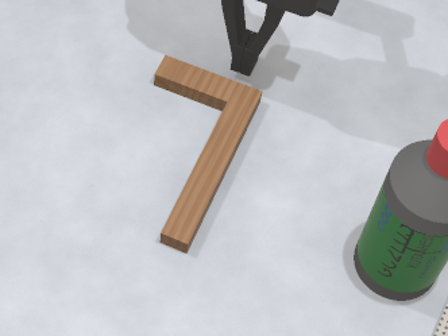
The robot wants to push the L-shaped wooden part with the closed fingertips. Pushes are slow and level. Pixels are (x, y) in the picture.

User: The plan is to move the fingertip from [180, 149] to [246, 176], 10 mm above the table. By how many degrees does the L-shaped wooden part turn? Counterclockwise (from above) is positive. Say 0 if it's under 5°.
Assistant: 23
